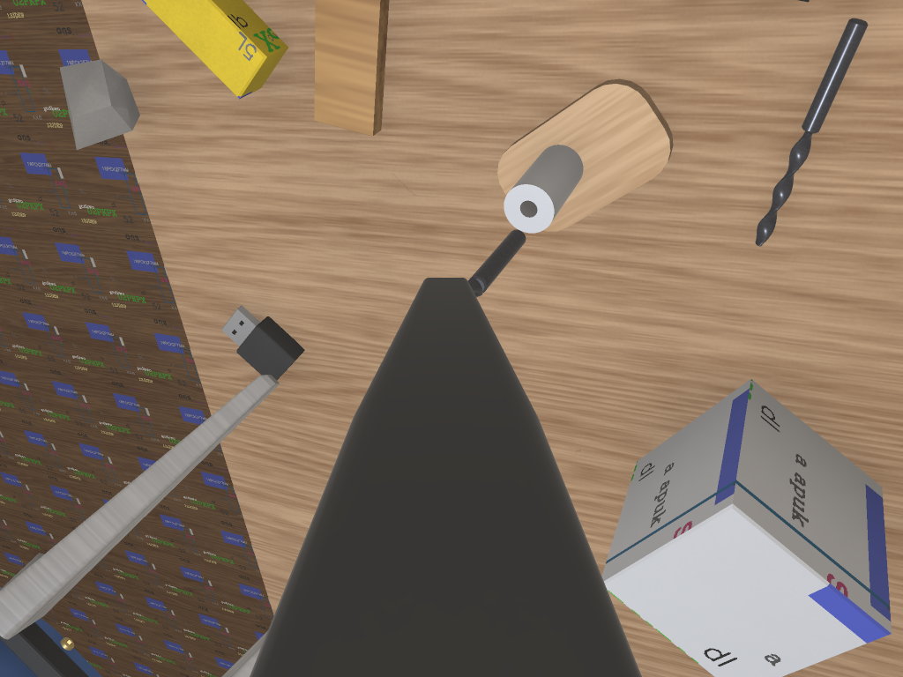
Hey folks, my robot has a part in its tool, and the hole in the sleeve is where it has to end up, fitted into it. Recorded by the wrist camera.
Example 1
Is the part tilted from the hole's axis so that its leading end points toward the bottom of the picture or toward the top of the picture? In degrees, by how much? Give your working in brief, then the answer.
Leading end at [518, 237]
20 mm back along its center line: [484, 276]
If it were straight, that would be at [487, 279]
The difference has a component of 2.2 px toward the top of the picture
At about 4.32 px/mm, that's 2.2 / 4.32 = 0.5 mm
Its rear end leans asin(0.5 / 20) = 1° that way, so its leading end points toward the bottom of the picture
Answer: Down, 1°

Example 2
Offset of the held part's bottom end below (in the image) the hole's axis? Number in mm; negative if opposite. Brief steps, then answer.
Leading end at [518, 237], hole at [528, 209]
Gap along the axis ≈ 11.6 mm
Pushed straight in, it lands at [533, 216]
Its miss has a component of 6.1 px toward the bottom of the picture
Scale that way ≈ 3.95 px/mm
Offset = 6.1 / 3.95 = 1.5 mm
Answer: 1.5

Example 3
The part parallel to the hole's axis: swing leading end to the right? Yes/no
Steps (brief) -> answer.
Leading end at [518, 237]
20 mm back along its center line: [484, 276]
If it were straight, that would be at [487, 279]
The difference has a component of 2.6 px to the left
At about 4.76 px/mm, that's 2.6 / 4.76 = 0.5 mm
Its rear end leans asin(0.5 / 20) = 1° that way, so its leading end points to the right
Answer: No

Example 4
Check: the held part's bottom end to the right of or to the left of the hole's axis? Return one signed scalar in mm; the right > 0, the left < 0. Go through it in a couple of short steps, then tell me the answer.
Leading end at [518, 237], hole at [528, 209]
Gap along the axis ≈ 11.6 mm
Pushed straight in, it lands at [533, 216]
Its miss has a component of 5.3 px to the right
Scale that way ≈ 4.2 px/mm
Offset = 5.3 / 4.2 = 1.3 mm
Answer: 1.3
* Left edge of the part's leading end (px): [509, 235]
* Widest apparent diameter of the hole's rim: 18 px
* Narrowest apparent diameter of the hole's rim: 16 px
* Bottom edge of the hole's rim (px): [528, 217]
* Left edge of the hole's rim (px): [520, 207]
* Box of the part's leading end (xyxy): [509, 228, 526, 245]
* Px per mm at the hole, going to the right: 4.2
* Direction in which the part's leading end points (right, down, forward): [0.40, -0.49, 0.77]
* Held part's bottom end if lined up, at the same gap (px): [512, 229]
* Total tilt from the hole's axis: 2°
